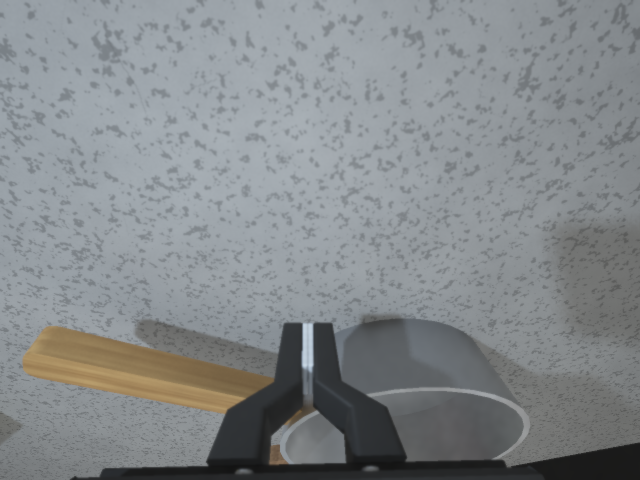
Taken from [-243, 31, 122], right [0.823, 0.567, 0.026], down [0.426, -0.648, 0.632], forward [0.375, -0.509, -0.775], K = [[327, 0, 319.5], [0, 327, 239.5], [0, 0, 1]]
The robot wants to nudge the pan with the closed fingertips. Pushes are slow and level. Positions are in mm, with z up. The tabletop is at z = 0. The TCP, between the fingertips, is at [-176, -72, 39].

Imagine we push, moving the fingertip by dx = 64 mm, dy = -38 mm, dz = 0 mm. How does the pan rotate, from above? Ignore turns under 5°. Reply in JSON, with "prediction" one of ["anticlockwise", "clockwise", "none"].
{"prediction": "none"}
